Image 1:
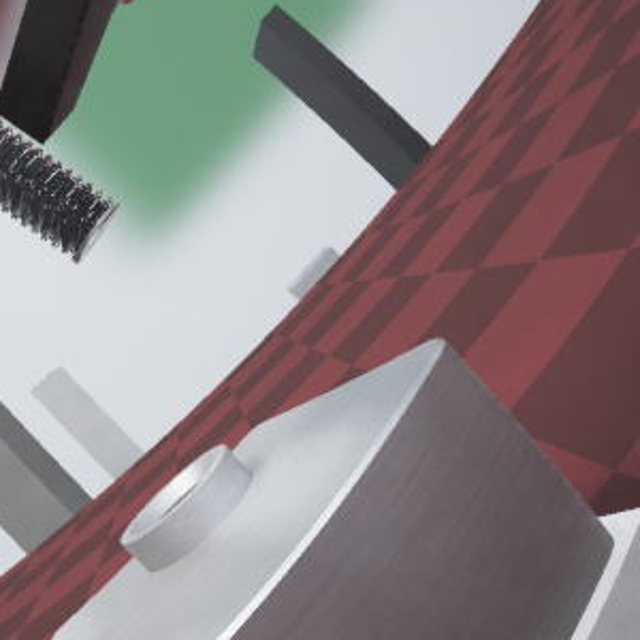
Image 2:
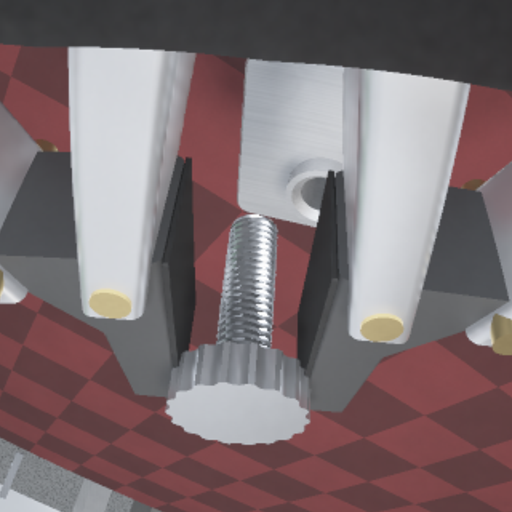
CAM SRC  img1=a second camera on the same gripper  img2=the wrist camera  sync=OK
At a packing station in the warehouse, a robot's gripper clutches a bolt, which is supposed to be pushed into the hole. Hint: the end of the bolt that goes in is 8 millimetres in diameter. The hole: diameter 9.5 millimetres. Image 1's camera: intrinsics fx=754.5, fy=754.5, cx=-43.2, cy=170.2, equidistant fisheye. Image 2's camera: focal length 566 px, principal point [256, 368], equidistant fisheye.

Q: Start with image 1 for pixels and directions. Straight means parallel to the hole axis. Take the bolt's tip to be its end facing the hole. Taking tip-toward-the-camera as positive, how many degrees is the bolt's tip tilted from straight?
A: -3 degrees
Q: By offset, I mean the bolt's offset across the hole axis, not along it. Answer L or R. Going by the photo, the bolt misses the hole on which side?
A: R
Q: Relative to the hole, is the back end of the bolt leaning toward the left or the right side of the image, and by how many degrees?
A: Toward the left side, 10 degrees
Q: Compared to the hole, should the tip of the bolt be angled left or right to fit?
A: Left.
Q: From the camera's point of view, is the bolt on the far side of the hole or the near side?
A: The near side
